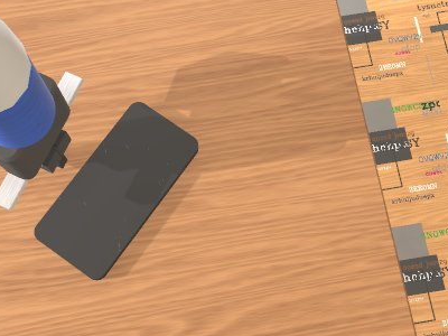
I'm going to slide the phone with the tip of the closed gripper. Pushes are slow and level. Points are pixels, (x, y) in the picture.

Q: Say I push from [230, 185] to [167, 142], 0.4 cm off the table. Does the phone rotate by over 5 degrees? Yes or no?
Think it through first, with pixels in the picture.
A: In the picture, it goes mostly left.
The center of mass is at [118, 188].
The push's line passes above the center of mass.
Pushing left, above the center of mass, turns it counterclockwise.
Answer: Yes
